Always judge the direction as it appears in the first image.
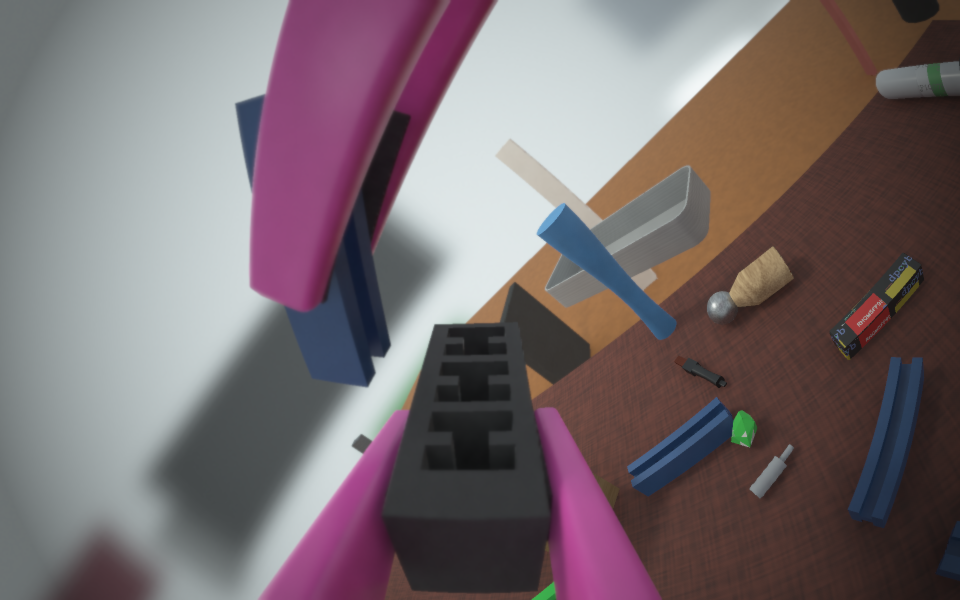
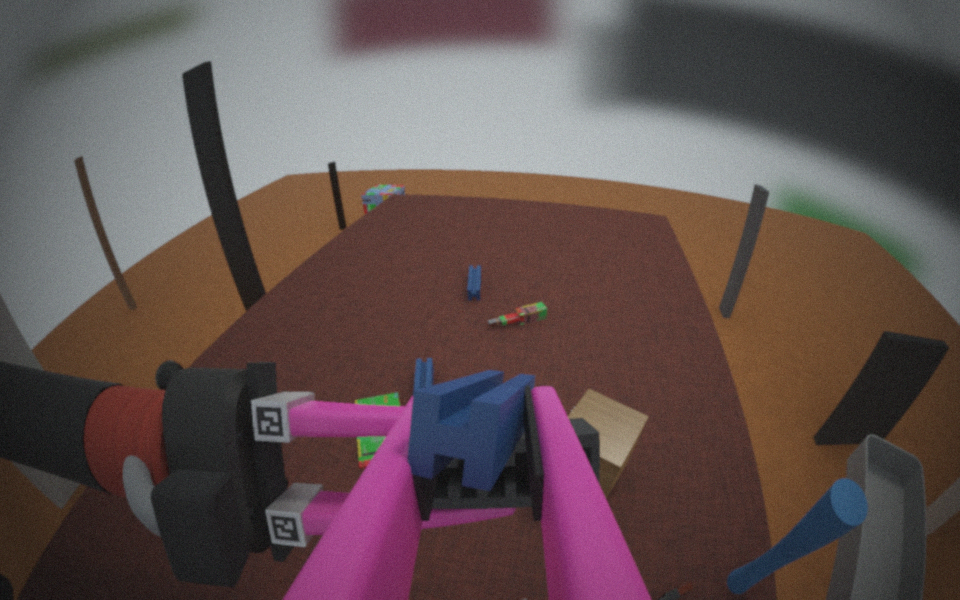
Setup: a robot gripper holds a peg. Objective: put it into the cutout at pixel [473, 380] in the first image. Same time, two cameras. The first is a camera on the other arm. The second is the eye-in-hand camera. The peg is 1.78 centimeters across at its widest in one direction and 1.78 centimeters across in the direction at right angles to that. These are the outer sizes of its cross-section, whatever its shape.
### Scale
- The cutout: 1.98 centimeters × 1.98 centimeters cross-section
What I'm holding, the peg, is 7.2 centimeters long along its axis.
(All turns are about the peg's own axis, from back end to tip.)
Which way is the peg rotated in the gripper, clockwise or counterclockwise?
Clockwise

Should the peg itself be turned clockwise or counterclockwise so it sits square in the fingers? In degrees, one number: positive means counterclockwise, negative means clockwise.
8
